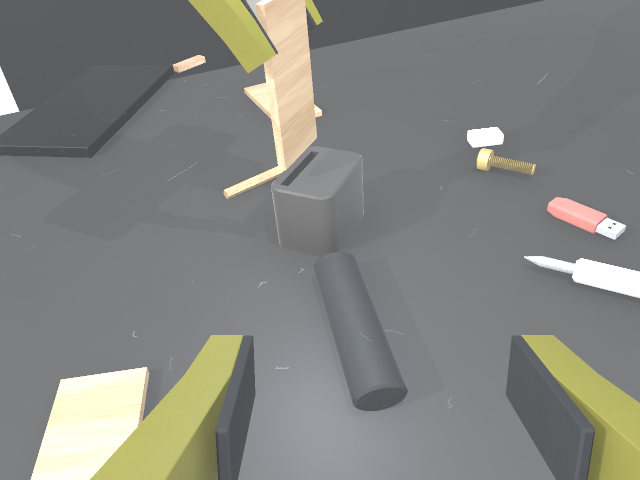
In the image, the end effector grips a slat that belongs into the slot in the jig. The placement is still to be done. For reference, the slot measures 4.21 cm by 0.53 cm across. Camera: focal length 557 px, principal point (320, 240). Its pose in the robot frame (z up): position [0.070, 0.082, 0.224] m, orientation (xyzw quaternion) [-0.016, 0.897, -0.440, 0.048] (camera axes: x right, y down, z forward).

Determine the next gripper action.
It's lined up and straight, so push it straight in.
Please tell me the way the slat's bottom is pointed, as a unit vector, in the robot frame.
[-0.01, 0.00, -1.00]
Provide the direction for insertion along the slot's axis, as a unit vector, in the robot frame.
[0.00, 0.00, -1.00]
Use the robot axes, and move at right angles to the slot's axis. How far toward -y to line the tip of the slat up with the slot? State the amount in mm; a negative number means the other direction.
0.2
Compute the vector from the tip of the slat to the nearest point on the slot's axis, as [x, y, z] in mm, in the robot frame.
[-0.1, -0.2, 0.0]
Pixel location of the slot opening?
(300, 167)
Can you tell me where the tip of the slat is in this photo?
(298, 153)
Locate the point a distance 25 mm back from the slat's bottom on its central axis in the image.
(294, 114)
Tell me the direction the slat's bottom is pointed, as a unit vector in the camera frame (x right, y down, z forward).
[0.08, 0.79, 0.61]
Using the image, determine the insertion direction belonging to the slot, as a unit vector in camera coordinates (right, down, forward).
[0.07, 0.79, 0.61]
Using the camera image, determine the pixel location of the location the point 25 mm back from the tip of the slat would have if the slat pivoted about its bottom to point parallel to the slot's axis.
(294, 114)
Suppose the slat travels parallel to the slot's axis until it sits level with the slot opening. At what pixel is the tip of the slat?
(300, 168)
